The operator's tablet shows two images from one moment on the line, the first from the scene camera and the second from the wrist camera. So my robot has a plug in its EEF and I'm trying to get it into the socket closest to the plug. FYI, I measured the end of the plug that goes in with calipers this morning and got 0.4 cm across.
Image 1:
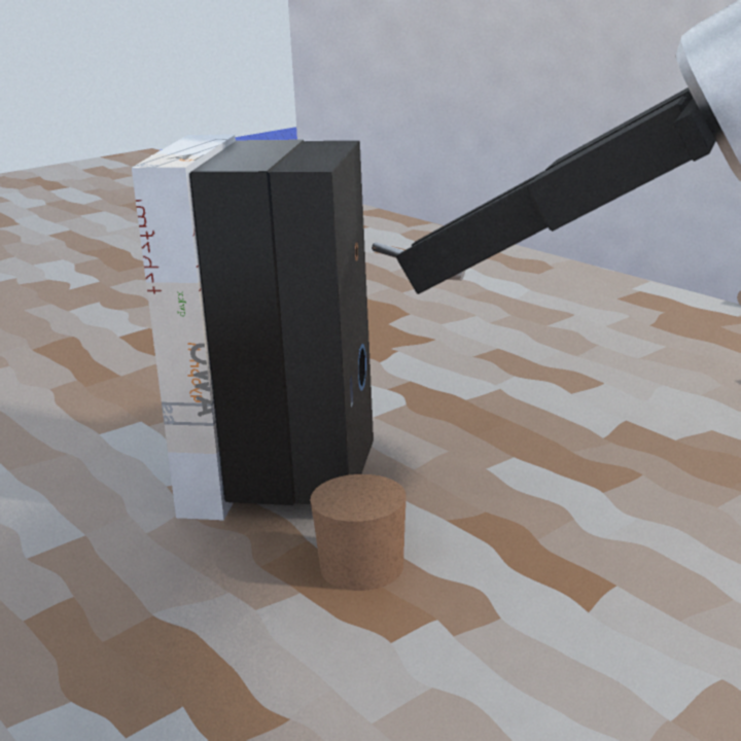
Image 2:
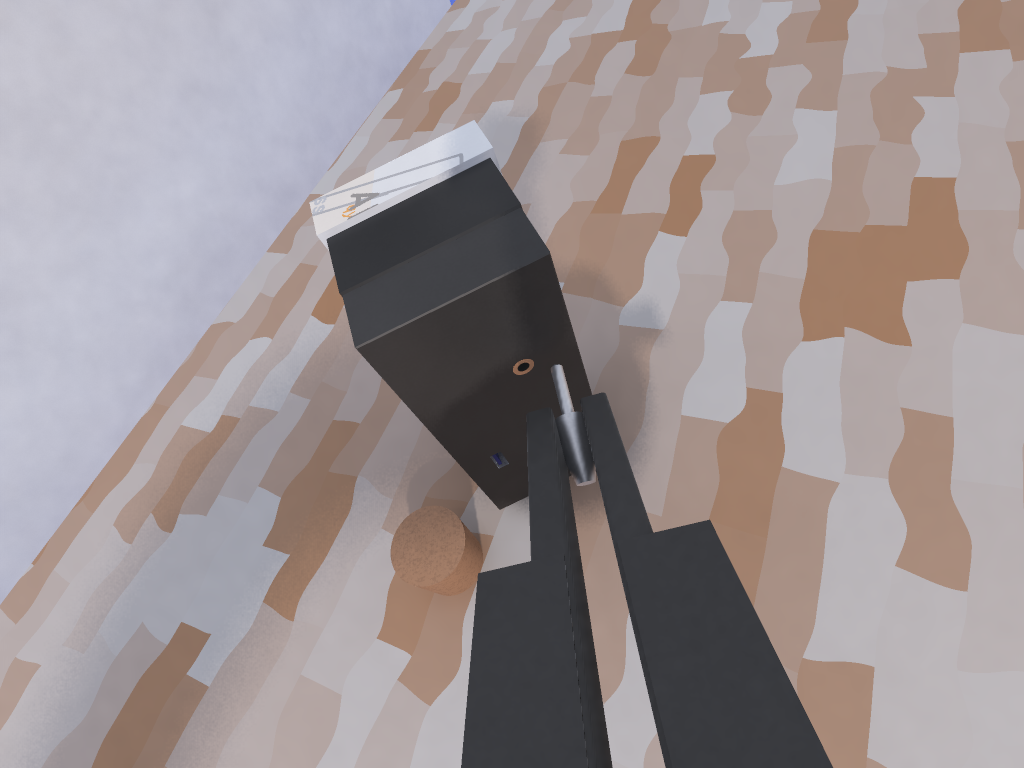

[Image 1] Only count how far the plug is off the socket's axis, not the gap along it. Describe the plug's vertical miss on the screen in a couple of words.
Too far up
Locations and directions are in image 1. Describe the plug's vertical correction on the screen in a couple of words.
Move it down
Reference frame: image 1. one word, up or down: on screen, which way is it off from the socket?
up
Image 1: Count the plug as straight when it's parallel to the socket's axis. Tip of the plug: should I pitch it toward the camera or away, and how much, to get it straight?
Toward, 8°
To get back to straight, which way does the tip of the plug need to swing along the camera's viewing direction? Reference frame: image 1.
Toward the camera
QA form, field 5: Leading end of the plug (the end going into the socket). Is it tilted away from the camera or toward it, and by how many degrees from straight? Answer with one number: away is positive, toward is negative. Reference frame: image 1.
8°
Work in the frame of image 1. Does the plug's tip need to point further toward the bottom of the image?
Yes
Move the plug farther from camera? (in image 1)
No
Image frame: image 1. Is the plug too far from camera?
Yes
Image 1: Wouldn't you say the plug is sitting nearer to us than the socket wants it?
No
